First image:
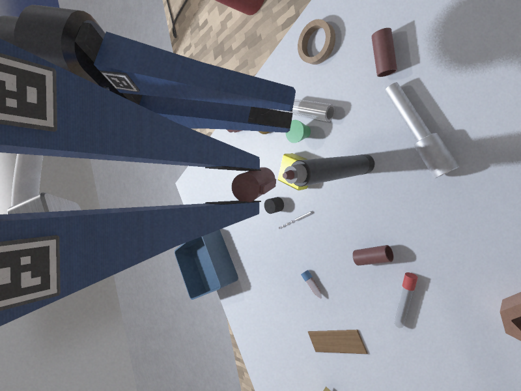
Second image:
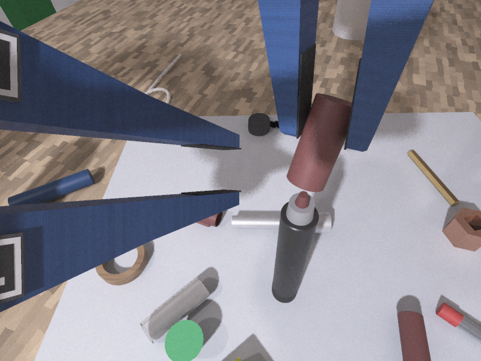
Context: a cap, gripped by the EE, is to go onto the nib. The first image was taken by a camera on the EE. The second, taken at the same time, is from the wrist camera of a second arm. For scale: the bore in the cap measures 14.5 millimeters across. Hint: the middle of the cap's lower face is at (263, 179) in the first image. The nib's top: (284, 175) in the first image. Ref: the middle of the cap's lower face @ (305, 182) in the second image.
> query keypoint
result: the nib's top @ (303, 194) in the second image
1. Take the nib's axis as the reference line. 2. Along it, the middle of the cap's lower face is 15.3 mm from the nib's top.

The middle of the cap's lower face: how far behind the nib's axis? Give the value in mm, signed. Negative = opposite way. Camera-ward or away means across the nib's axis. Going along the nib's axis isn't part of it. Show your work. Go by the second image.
The second image: leading end at (305, 182), nib at (303, 194)
The first image: leading end at (263, 179), nib at (284, 175)
Let g be the gap along the axis, d the offset away from the second image's camera, and s the offset to the right in the second image
s ≈ -0.5 mm
In the second image it looks 5.2 mm out along the axis: 0.62 g + 0.78 d = 5.2
In the first image it looks 14.1 mm out along the axis: 0.65 g - 0.75 d - 0.12 s = 14.1
Solving: g = 15.3 mm, d = -5.5 mm
Answer: -5.5
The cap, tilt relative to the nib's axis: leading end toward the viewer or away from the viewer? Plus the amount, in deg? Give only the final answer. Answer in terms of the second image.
26° toward
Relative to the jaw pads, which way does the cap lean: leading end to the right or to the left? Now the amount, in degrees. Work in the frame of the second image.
9° left
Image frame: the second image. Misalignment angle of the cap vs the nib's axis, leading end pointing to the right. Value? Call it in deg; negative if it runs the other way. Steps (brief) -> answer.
Leading end at (305, 182)
30 mm back along its center line: (332, 113)
If it were straight, that would be at (316, 125)
The difference has a component of 13.9 px to the right
At about 2.88 px/mm, that's 13.9 / 2.88 = 4.8 mm
Its back end leans asin(4.8 / 30) = 9° that way, so its leading end points to the left
Answer: -9
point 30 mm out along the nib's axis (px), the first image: (253, 180)
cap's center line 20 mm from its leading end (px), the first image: (254, 183)
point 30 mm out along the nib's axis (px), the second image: (313, 147)
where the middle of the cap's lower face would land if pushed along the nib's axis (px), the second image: (300, 203)
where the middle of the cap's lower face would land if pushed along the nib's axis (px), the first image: (278, 177)
